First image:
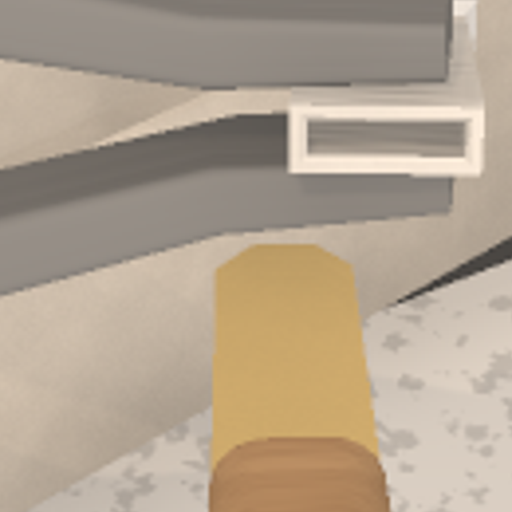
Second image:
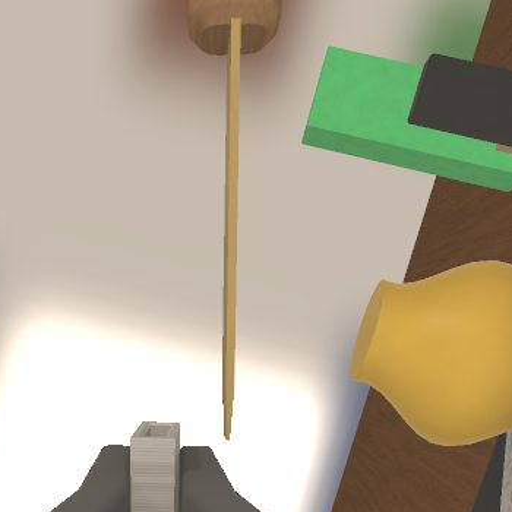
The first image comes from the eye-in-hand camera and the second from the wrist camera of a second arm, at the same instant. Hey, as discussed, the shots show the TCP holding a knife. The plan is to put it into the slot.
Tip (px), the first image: (282, 247)
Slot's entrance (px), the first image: (386, 140)
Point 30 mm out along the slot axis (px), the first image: (392, 239)
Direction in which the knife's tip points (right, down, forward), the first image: [-0.02, -0.49, 0.87]
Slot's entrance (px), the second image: (157, 429)
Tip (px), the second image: (227, 438)
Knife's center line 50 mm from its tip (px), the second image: (232, 120)
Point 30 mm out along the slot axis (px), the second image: (159, 259)
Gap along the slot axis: 0.3 mm
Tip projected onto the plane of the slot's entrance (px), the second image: (227, 440)
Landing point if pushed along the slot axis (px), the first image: (282, 246)

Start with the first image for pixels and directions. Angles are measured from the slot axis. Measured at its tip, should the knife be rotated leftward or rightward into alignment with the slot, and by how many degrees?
Rightward, 3°

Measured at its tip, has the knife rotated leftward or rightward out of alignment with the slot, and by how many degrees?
Leftward, 3°

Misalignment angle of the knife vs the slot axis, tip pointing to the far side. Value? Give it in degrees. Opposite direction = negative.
1

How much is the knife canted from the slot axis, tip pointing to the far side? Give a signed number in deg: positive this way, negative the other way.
1

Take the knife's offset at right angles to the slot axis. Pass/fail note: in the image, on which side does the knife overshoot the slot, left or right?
Left

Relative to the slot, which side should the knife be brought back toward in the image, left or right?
Right

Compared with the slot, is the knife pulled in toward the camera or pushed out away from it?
Pushed out

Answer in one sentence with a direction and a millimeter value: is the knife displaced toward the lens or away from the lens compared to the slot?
It is displaced 12.3 mm away from the lens.

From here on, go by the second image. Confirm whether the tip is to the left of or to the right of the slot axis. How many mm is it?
Right, 12.1 mm
